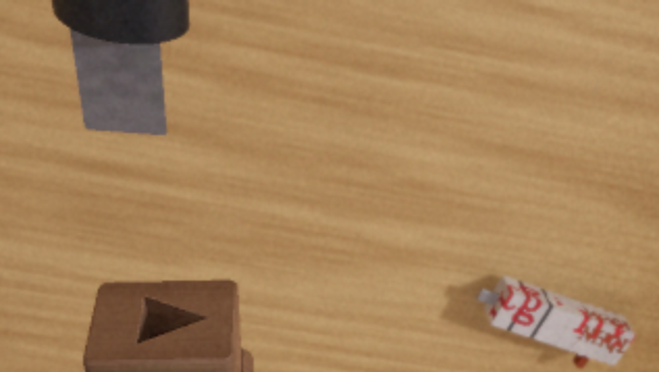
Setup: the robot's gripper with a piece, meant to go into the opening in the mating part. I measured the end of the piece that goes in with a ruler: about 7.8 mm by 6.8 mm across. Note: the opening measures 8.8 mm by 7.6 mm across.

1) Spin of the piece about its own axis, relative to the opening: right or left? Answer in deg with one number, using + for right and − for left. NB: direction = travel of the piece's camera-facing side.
-38
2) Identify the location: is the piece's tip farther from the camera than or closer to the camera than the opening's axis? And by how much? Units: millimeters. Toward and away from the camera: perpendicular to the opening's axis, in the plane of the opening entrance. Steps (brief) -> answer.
Tip at (131, 121), opening at (163, 318)
Gap along the axis ≈ 22.7 mm
Pushed straight in, it lands at (158, 316)
Its miss has a component of 1.9 px farther from the camera
Scale that way ≈ 5.34 px/mm
Offset = 1.9 / 5.34 = 0.4 mm
So: 0.4 mm farther
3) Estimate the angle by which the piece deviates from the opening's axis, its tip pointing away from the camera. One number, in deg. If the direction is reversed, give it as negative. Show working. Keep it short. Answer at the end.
Tip at (131, 121)
10 mm back along its center line: (119, 8)
If it were straight, that would be at (116, 6)
The difference has a component of 2.0 px closer to the camera
At about 4.34 px/mm, that's 2.0 / 4.34 = 0.5 mm
Its back end leans asin(0.5 / 10) = 3° that way, so its tip points farther from the camera
So: +3
